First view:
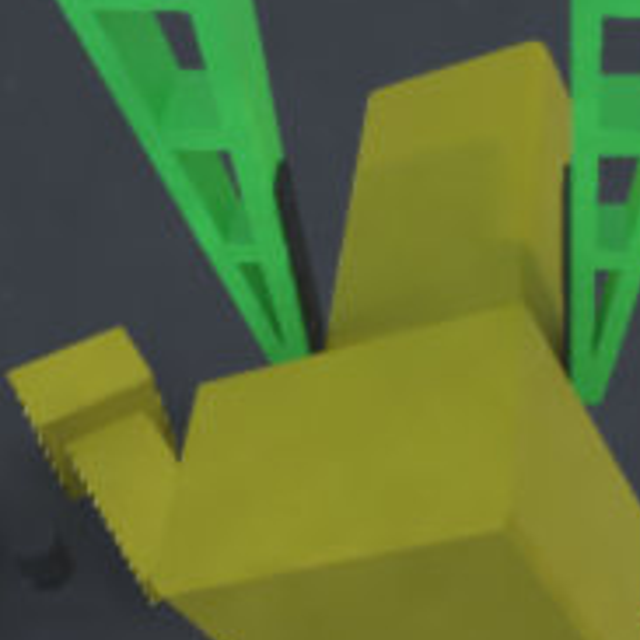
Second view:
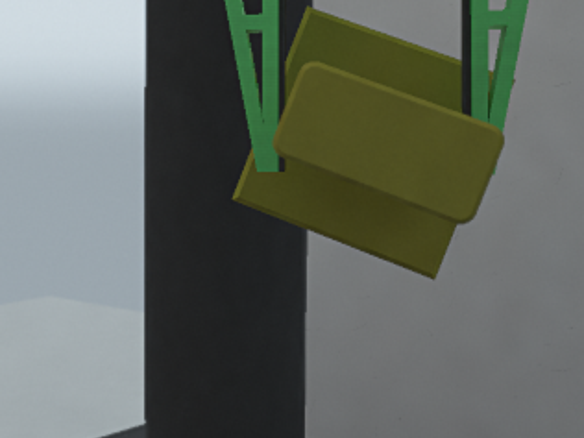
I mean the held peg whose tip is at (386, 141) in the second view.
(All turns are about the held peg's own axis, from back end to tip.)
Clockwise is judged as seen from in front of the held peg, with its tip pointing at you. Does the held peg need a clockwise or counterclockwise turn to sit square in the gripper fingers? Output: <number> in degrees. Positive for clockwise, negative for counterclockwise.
-21

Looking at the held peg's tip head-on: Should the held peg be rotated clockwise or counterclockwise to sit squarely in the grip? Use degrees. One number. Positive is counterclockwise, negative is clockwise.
21

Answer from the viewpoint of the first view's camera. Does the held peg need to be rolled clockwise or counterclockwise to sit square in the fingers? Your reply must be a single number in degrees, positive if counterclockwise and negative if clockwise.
-21

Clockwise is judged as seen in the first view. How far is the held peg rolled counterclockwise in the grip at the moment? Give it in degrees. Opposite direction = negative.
21
